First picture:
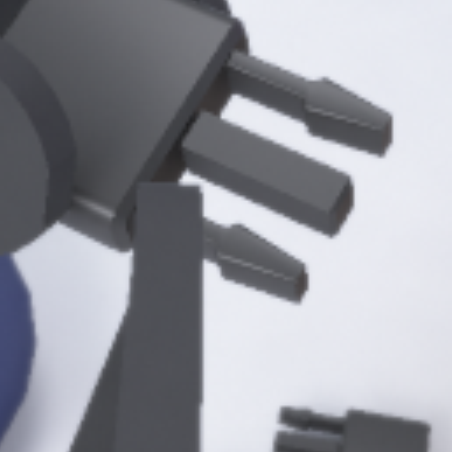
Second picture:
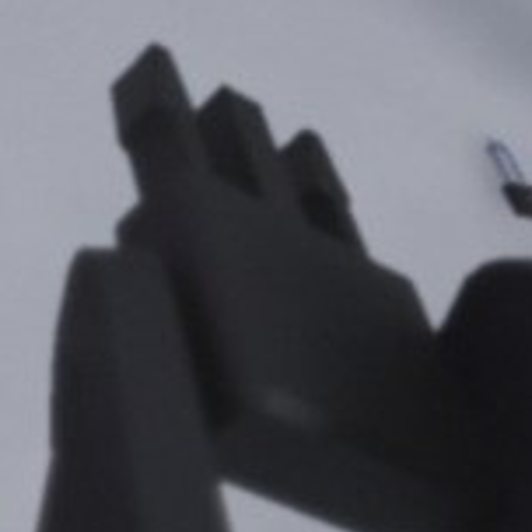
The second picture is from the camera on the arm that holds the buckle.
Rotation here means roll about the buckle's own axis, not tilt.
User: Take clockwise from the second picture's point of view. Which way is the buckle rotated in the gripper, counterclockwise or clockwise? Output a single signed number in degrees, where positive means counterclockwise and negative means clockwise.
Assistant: -31

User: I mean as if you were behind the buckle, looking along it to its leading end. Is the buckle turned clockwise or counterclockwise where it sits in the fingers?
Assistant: Clockwise

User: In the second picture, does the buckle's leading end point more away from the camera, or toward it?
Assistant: Away
